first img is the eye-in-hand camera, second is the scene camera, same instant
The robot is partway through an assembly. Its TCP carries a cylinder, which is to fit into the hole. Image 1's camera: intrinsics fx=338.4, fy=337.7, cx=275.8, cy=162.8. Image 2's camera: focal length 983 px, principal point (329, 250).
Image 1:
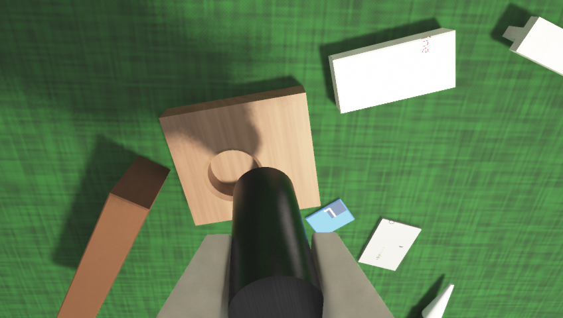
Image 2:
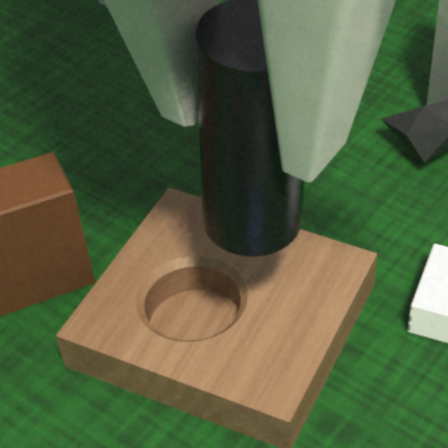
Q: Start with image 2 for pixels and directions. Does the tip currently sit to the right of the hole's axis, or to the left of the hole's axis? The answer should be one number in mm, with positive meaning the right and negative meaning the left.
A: 16

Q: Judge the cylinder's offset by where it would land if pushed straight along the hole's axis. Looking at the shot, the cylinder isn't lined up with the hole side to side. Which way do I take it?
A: Left

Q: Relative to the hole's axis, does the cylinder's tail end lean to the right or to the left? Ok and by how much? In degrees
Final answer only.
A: right, 3°

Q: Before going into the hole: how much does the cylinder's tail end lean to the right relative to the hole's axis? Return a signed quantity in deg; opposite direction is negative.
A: 3

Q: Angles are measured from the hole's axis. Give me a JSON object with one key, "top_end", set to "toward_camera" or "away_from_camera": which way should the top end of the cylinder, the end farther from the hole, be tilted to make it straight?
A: {"top_end": "away_from_camera"}

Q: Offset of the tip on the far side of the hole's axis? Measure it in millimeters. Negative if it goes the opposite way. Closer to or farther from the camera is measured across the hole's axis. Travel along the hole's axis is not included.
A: -3

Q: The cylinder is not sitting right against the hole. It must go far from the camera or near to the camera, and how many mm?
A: Far from the camera, by 3 mm.

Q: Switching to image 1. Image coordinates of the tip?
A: (263, 194)

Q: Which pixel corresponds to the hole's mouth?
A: (233, 175)

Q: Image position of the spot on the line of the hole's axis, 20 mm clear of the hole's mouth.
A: (229, 199)

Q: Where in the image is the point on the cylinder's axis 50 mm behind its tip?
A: (276, 302)

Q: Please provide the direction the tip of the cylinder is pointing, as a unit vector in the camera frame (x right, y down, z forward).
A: [-0.09, -0.44, 0.89]

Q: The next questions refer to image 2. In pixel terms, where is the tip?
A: (252, 218)

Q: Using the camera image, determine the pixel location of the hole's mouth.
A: (192, 297)

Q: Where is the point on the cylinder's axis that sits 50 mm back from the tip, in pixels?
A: (255, 44)

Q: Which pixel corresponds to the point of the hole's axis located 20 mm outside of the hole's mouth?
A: (185, 243)

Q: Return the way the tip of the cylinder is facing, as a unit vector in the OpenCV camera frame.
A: [-0.07, 0.65, 0.76]

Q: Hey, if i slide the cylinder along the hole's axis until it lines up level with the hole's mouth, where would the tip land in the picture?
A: (256, 300)

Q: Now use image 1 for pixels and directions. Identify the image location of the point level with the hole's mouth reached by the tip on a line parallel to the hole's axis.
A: (264, 159)

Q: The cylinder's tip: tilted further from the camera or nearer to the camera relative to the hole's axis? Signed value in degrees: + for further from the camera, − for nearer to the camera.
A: 0
